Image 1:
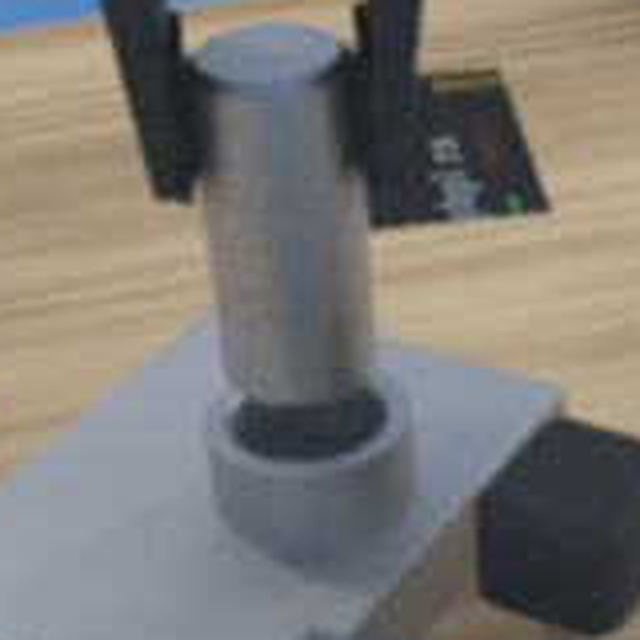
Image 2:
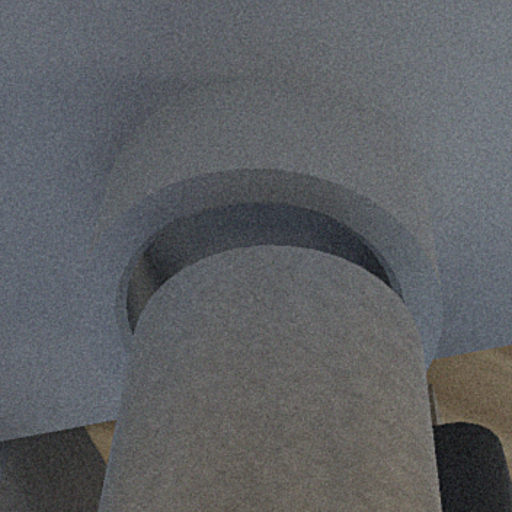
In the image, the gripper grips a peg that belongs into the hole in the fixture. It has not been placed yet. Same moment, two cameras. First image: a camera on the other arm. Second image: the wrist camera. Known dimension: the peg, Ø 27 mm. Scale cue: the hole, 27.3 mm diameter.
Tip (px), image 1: (302, 370)
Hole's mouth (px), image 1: (307, 413)
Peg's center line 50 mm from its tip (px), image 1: (274, 110)
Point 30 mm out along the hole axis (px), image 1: (292, 266)
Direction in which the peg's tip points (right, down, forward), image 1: [0.02, 0.82, 0.57]
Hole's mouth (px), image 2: (259, 319)
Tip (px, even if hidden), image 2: (277, 346)
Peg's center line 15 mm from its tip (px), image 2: (272, 472)
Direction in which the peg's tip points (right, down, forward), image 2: [0.05, -0.49, 0.87]
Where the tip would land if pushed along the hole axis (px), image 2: (279, 298)
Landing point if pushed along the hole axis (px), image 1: (306, 403)
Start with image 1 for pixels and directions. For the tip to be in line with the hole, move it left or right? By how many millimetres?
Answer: Right, 0.1 mm
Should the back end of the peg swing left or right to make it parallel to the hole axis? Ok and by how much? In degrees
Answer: 0°
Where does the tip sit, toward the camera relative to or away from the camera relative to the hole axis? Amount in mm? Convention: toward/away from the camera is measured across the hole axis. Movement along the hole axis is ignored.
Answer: Away, 3.4 mm
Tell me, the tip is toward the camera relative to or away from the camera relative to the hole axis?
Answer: Away
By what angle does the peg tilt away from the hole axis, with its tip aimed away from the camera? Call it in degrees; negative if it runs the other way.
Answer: 0
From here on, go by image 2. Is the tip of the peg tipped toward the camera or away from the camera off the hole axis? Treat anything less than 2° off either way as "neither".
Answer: neither
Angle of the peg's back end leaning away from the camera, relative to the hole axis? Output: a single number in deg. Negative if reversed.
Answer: 0
